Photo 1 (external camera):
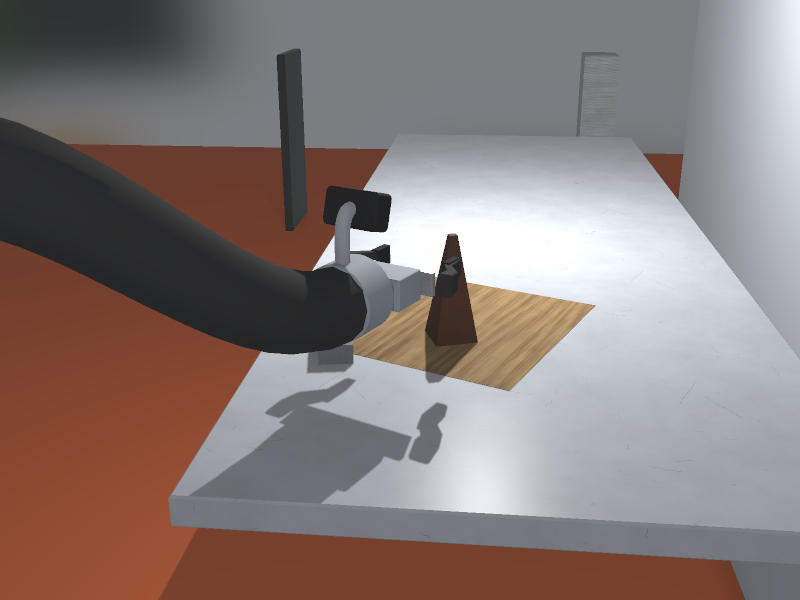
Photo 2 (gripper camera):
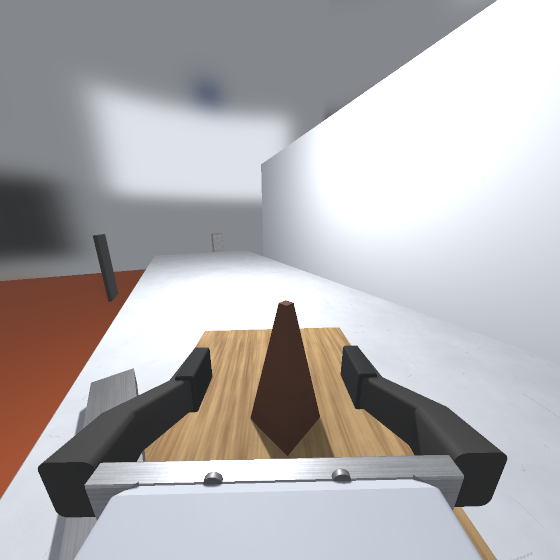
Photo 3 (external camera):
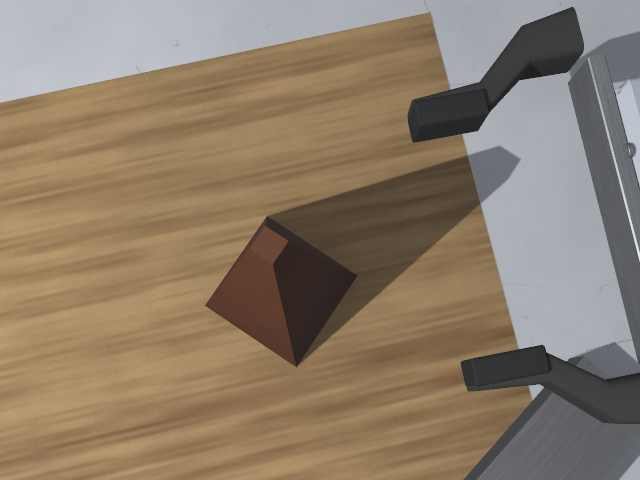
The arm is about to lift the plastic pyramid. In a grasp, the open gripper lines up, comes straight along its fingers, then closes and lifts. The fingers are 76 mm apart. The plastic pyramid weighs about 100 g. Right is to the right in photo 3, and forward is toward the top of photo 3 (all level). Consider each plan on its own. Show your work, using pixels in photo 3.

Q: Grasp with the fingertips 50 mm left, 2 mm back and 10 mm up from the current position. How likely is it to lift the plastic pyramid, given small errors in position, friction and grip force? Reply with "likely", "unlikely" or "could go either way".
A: Open fingertips: [265, 133] and [310, 366]
Their height above the table: 115 mm
Way in: clear.
The fingers overlap it by 4 mm from their tips.
They meet a corner or a slope.
That's too steep for friction to hold.
Answer: unlikely

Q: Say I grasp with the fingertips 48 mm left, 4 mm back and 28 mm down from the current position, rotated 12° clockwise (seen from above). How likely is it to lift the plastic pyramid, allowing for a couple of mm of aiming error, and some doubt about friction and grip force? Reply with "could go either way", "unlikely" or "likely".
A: Open fingertips: [292, 375] and [297, 164]
Their height above the table: 78 mm
Way in: clear.
The fingers overlap it by 10 mm from their tips.
They meet a corner or a slope.
That's too steep for friction to hold.
Answer: unlikely
